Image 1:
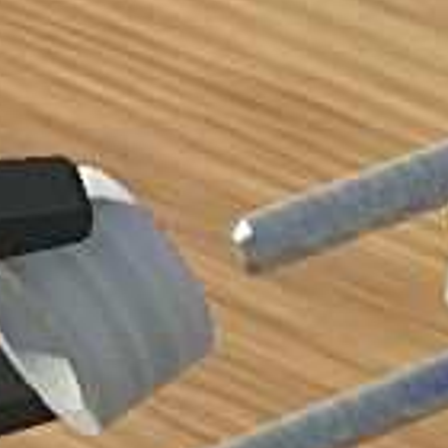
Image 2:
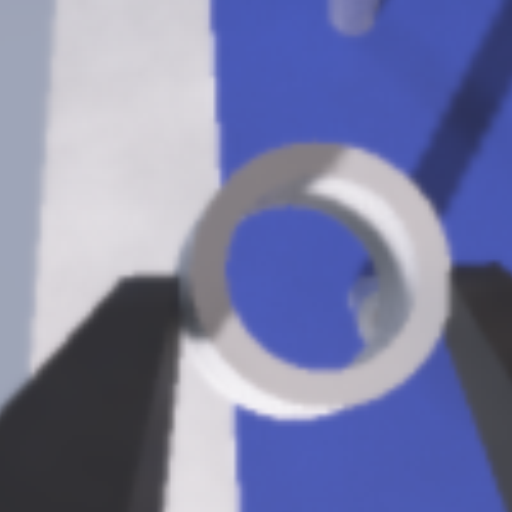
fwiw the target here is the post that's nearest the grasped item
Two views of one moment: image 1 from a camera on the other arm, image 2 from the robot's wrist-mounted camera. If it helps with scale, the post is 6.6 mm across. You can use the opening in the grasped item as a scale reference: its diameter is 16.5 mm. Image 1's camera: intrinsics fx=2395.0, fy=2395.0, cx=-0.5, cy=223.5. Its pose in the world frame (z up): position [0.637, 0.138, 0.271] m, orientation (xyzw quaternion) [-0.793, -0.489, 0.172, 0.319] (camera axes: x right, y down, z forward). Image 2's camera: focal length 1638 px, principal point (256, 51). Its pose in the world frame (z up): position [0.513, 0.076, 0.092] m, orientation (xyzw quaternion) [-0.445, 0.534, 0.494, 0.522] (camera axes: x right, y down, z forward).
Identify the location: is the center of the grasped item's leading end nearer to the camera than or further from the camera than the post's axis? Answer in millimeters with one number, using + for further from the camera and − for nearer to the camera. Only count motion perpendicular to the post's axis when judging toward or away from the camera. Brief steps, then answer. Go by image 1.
Leading end at (143, 260), post at (234, 252)
Gap along the axis ≈ 14.1 mm
Pushed straight on, it lands at (264, 215)
Its miss has a component of 41.1 px nearer to the camera
Scale that way ≈ 4.18 px/mm
Offset = 41.1 / 4.18 = 9.8 mm
Answer: -9.8
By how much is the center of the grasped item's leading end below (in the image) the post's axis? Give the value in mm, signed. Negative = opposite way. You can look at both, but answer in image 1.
-2.5
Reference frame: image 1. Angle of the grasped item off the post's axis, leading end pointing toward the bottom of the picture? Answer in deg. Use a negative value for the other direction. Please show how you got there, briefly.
Leading end at (143, 260)
10 mm back along its center line: (62, 317)
If it were straight, that would be at (53, 294)
The difference has a component of 24.7 px toward the bottom of the picture
At about 10.29 px/mm, that's 24.7 / 10.29 = 2.4 mm
Its rear end leans asin(2.4 / 10) = 14° that way, so its leading end points toward the top of the picture
Answer: -14
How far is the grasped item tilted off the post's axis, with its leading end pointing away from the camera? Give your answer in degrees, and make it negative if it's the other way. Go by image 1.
-5
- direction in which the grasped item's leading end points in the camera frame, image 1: [0.80, -0.54, 0.26]
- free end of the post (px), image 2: (391, 321)
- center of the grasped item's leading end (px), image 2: (292, 293)
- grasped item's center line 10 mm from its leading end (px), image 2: (313, 278)
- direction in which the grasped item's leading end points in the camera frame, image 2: [-0.16, 0.27, 0.95]
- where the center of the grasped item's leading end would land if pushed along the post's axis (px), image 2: (295, 289)
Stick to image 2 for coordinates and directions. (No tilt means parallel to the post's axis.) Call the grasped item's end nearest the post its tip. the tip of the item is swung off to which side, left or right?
left
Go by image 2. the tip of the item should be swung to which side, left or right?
right
